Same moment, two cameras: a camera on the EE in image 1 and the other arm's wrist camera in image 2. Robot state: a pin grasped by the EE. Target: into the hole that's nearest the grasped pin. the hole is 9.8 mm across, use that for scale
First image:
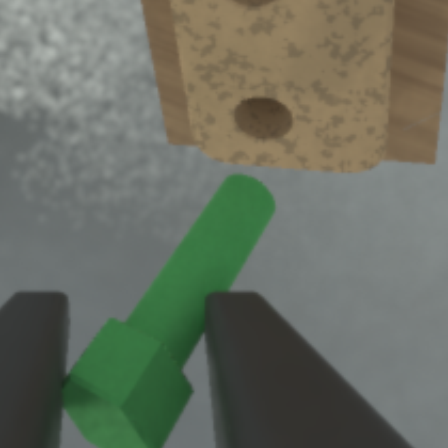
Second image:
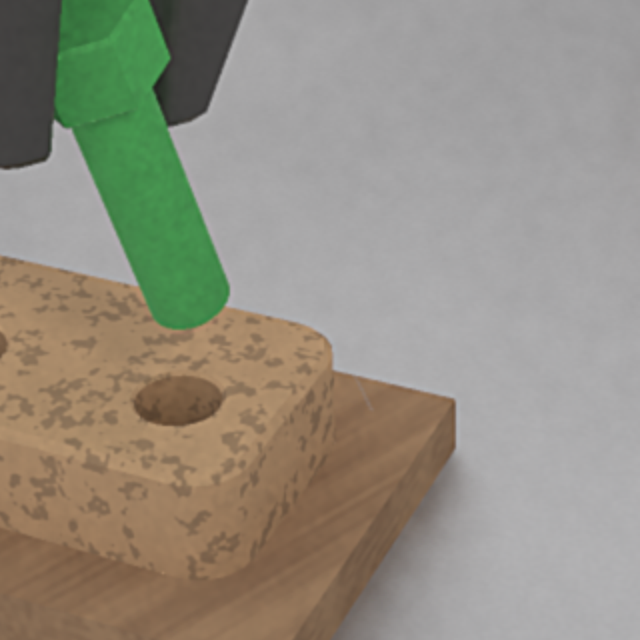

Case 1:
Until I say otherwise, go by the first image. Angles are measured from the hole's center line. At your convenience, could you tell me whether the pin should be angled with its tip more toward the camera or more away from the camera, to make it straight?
Toward
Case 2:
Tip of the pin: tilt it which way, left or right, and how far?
18° to the left
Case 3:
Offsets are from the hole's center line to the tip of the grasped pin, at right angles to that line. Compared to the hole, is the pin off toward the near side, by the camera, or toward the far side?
Toward the far side, 3.0 mm.
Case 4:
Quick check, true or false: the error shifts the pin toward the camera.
False
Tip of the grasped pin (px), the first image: (251, 191)
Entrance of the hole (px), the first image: (263, 120)
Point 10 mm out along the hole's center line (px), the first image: (256, 165)
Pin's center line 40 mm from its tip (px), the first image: (108, 415)
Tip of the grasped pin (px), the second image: (193, 307)
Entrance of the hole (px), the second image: (178, 397)
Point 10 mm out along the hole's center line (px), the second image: (172, 320)
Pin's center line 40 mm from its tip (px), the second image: (75, 21)
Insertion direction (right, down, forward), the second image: [0.02, 0.90, 0.43]
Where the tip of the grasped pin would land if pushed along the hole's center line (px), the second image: (199, 406)
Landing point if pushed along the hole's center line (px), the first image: (260, 132)
